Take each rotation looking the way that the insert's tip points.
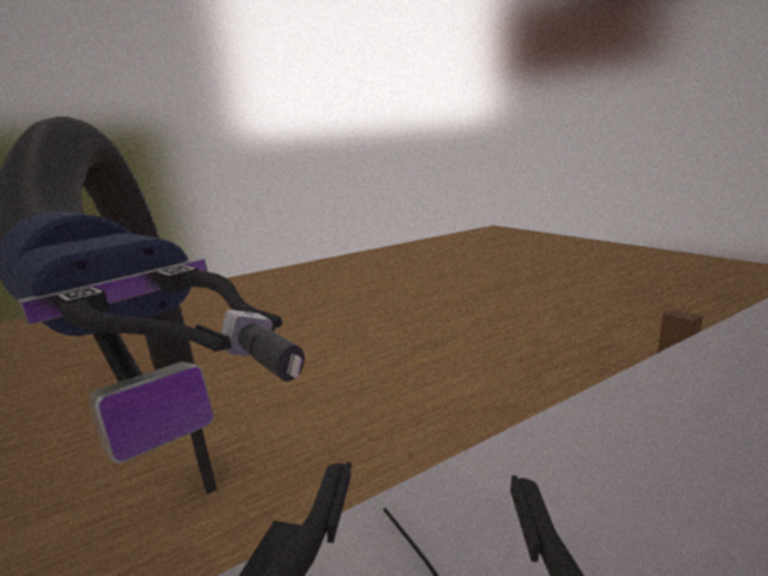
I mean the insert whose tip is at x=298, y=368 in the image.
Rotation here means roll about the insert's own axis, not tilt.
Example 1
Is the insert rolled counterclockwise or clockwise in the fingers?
counterclockwise
